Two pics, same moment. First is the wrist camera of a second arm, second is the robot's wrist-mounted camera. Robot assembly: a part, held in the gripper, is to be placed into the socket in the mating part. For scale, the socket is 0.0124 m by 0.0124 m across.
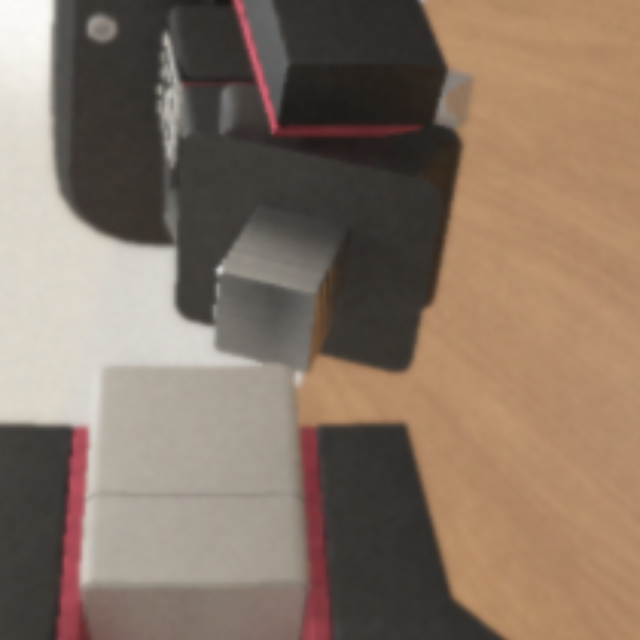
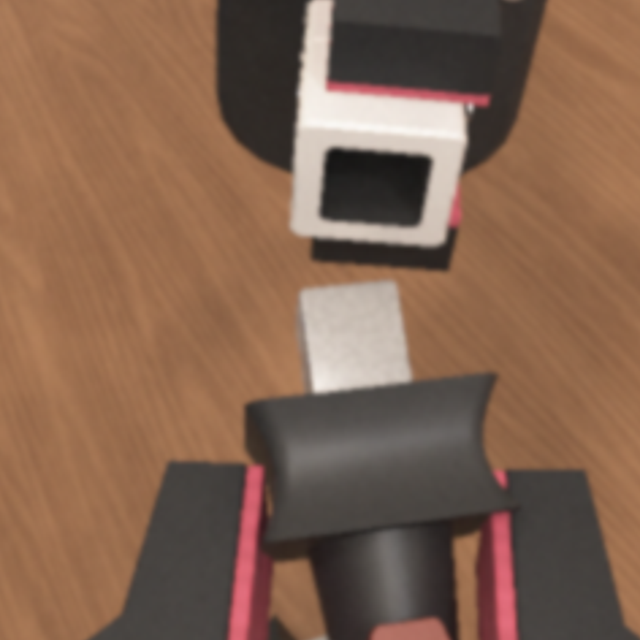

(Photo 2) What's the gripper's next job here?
Swing the part's back end 10° left and 21° towards the camera, pivoting on its tip. Move the part 3 mm right and 7 mm towards the camera. Then push it straight in.

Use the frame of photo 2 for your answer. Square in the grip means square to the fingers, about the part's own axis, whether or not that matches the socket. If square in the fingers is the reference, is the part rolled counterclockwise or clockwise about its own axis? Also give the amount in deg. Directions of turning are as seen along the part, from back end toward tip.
Clockwise, 6°
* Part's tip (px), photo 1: (263, 323)
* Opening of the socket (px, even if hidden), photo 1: (195, 424)
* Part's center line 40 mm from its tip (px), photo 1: (354, 155)
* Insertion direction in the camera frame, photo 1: [0.00, 0.67, -0.74]
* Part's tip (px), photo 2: (343, 299)
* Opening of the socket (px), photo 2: (374, 188)
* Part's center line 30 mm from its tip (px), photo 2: (382, 561)
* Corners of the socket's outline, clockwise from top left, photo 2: (324, 145), (435, 154), (420, 228), (317, 220)
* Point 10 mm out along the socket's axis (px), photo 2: (373, 253)
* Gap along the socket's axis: 11 mm
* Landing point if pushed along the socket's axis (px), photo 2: (346, 227)
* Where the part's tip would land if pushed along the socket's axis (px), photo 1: (267, 407)

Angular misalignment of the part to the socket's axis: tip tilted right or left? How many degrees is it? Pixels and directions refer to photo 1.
Left, 20°

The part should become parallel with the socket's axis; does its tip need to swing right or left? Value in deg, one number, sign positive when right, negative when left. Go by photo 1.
20
